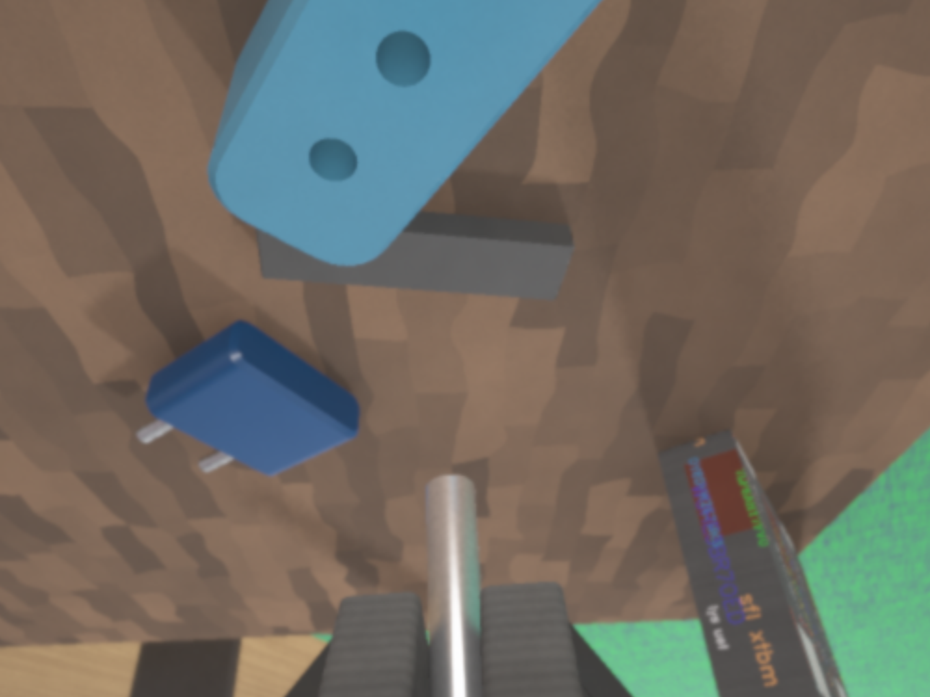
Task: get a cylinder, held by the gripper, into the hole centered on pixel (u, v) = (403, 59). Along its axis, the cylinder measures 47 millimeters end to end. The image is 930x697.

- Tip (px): (449, 483)
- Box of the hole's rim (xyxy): [375, 30, 430, 86]
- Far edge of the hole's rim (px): (404, 86)
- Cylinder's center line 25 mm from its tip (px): (458, 690)
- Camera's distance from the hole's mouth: 9.1 cm
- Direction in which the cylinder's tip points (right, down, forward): [-0.04, -0.82, 0.57]
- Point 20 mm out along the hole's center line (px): (402, 160)
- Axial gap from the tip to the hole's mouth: 39.3 mm
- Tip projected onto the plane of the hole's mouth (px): (440, 269)
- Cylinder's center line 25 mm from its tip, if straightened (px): (458, 690)
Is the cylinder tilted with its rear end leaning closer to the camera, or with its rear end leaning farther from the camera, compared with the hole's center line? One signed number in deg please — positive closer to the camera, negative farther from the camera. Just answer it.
0
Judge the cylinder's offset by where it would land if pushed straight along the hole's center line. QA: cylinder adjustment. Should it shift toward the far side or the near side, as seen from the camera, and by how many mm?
Near side, 32.7 mm
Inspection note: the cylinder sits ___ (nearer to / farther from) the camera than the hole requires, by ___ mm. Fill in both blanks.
Farther from, 32.7 mm
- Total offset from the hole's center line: 33.0 mm
